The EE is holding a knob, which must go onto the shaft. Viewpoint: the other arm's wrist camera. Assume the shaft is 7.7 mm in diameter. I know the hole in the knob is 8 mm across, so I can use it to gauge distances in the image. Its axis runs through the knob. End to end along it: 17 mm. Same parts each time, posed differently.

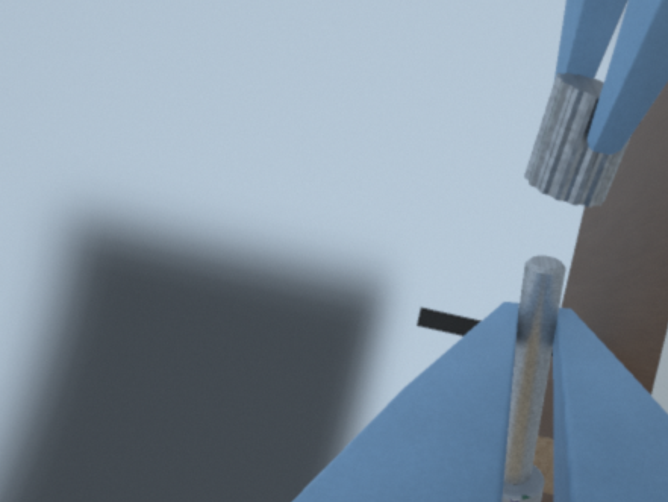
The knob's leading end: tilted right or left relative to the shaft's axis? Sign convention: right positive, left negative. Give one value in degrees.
-11.1
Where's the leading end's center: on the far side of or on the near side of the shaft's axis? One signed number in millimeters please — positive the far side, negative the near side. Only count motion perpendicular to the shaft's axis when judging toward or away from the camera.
+2.0
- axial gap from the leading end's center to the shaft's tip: 13.5 mm

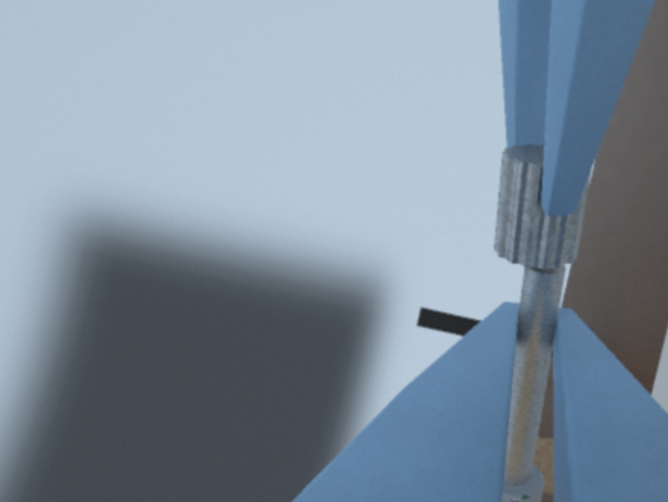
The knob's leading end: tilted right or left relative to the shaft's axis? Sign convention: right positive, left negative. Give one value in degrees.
+0.6
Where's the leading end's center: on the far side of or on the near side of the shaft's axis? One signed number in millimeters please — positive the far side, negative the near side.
-3.4
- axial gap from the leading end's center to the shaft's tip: 2.9 mm

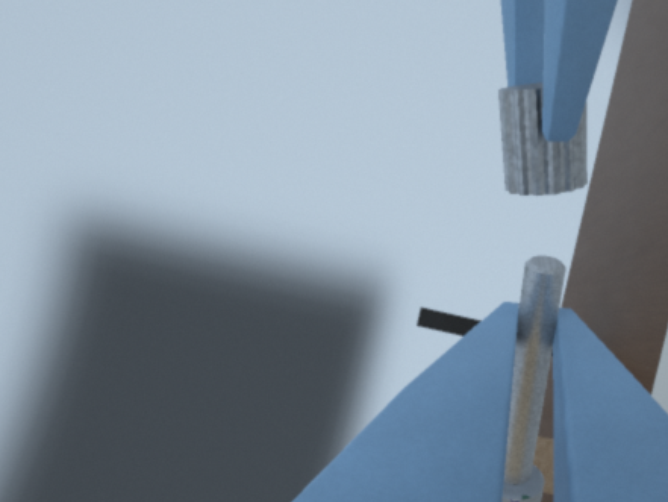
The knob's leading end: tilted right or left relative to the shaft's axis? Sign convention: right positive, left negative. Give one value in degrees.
+10.5
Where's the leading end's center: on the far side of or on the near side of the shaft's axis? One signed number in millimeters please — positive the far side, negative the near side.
+5.2
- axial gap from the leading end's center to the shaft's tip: 12.5 mm

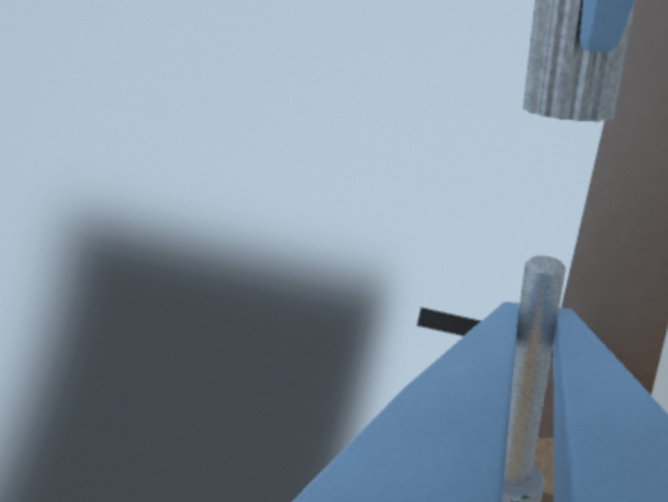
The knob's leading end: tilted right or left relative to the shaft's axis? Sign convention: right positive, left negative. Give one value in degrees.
+0.1
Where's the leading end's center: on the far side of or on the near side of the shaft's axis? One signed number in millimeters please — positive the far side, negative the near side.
+0.1
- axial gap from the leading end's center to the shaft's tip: 26.2 mm
